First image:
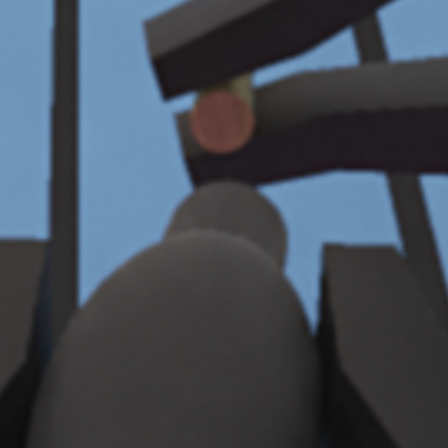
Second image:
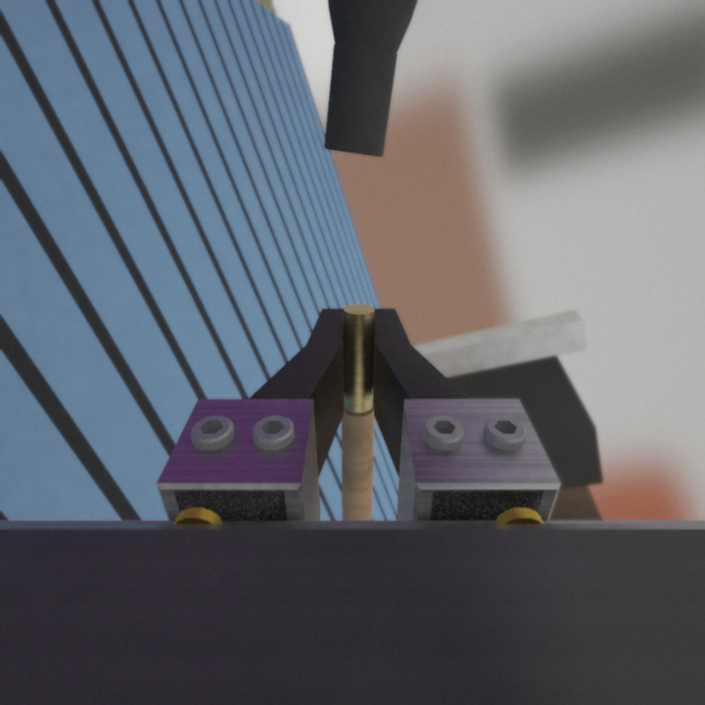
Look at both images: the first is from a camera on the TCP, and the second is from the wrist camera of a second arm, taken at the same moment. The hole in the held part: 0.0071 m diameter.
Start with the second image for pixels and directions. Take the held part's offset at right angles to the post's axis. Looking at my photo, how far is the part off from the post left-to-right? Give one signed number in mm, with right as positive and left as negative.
-1.3 mm
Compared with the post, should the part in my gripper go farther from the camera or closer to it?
It should go farther from the camera.
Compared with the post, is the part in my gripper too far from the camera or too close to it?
It's too close to the camera.
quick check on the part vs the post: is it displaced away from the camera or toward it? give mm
toward the camera, 0.8 mm
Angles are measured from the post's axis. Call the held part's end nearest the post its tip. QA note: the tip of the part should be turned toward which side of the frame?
Right
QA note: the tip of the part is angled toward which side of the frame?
Left
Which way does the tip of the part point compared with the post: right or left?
Left
